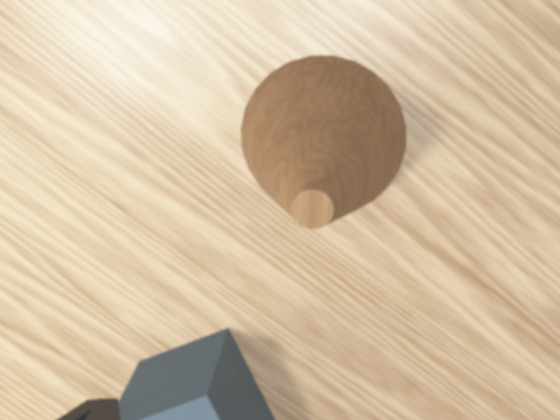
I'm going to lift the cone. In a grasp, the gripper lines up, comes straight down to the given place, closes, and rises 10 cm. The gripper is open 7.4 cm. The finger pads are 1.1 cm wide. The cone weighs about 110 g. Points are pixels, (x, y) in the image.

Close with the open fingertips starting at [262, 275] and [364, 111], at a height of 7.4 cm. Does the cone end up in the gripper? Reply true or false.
true
